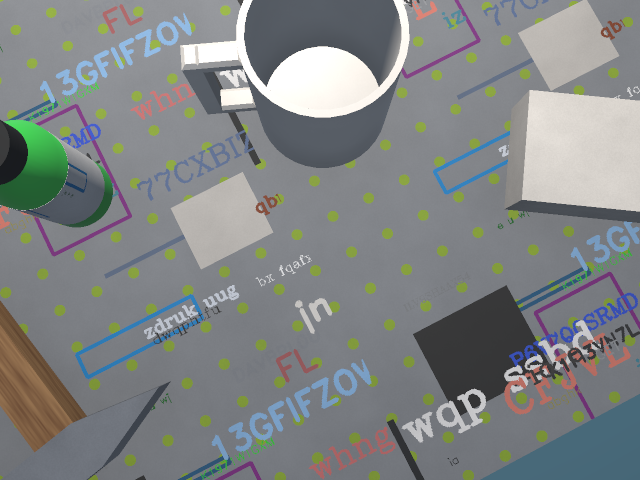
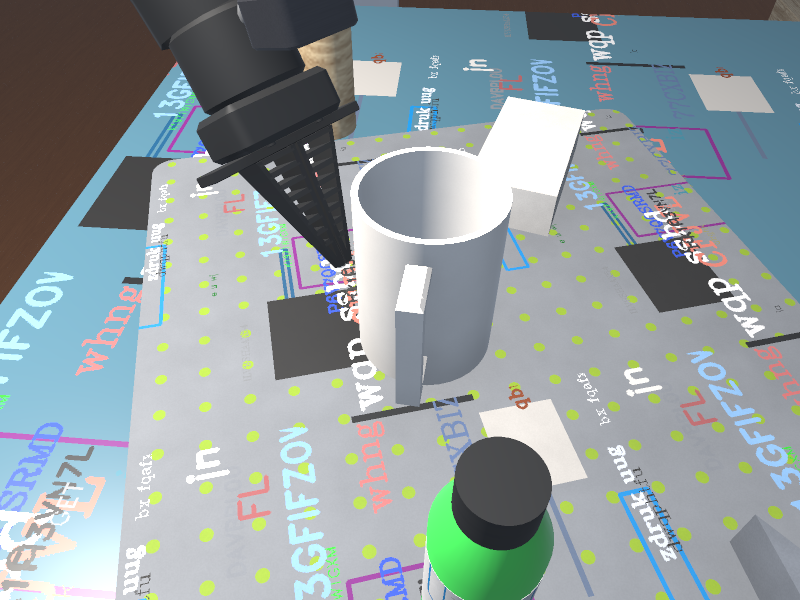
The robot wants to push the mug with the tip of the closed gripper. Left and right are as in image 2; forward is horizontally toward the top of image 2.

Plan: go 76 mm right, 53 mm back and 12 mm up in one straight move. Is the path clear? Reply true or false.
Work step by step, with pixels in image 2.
Path of the gripper's tip: [343, 263] to [475, 313]
Height above the table: 17 mm to 30 mm
After 25 mm, a finger hits the mug at [375, 277].
Answer: false
